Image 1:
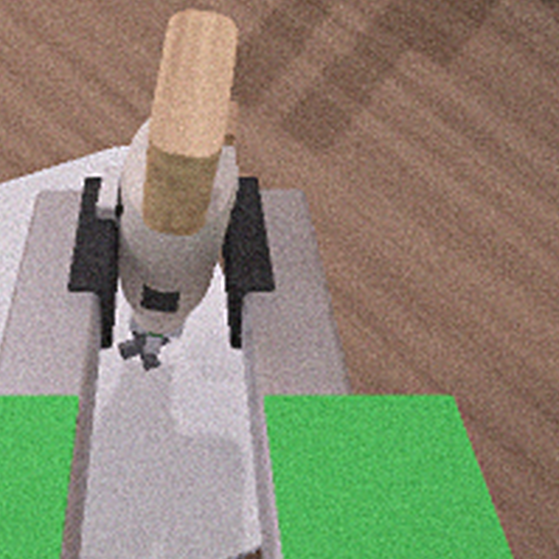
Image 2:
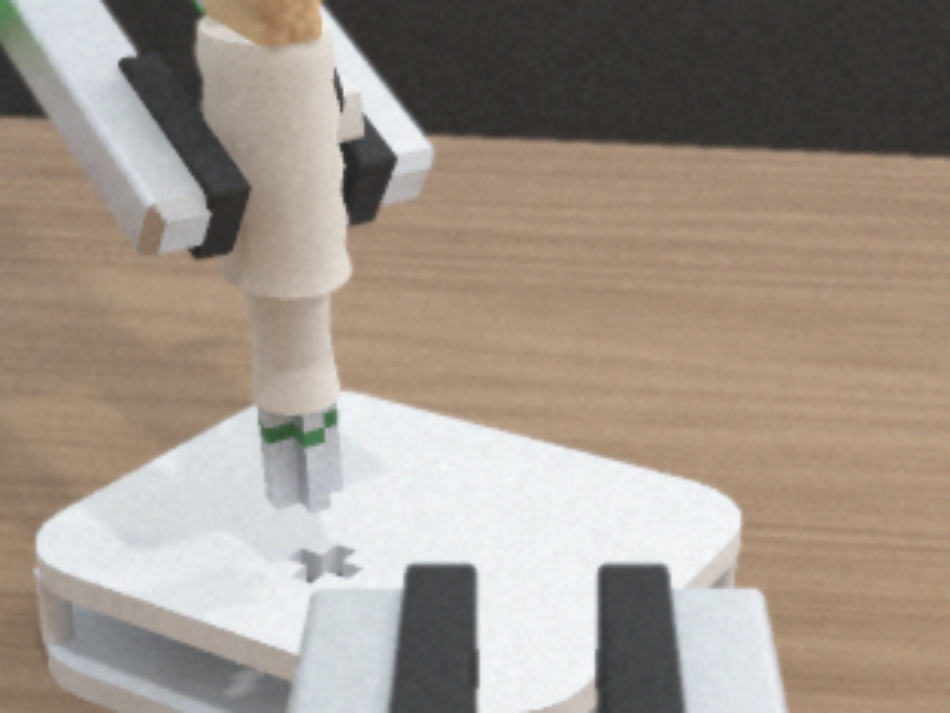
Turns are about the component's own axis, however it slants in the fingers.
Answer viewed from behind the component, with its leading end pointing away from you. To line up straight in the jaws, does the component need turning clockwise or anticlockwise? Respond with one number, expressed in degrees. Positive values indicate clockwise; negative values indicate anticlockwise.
-8
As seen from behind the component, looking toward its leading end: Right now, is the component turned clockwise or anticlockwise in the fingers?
clockwise
